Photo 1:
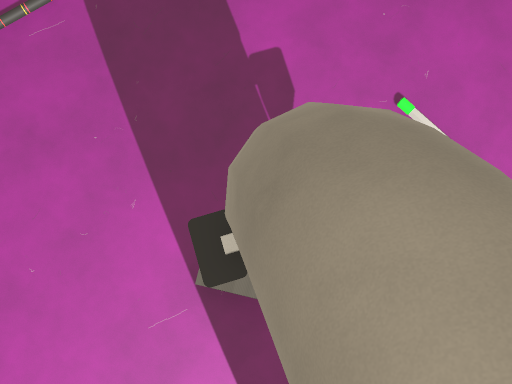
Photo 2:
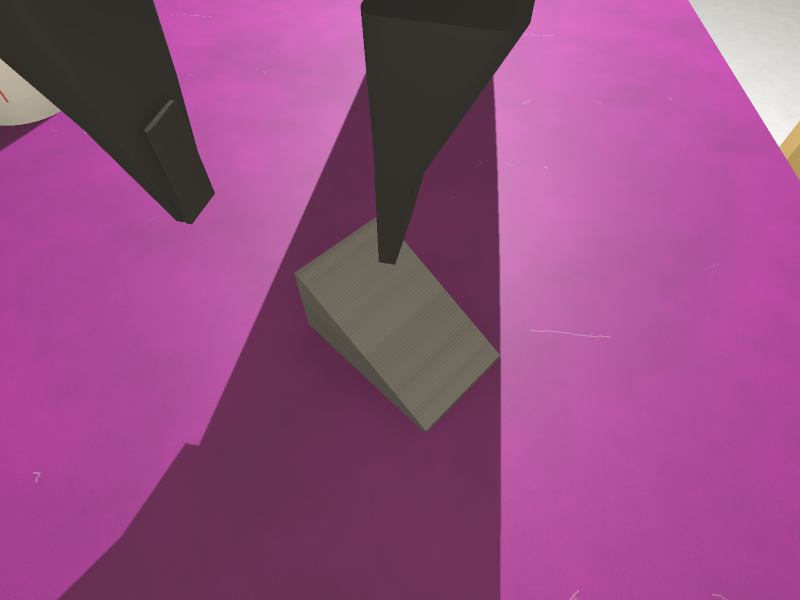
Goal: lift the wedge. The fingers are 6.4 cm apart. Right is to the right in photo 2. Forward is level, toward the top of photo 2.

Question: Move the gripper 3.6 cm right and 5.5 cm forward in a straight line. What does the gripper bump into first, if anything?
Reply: Nothing
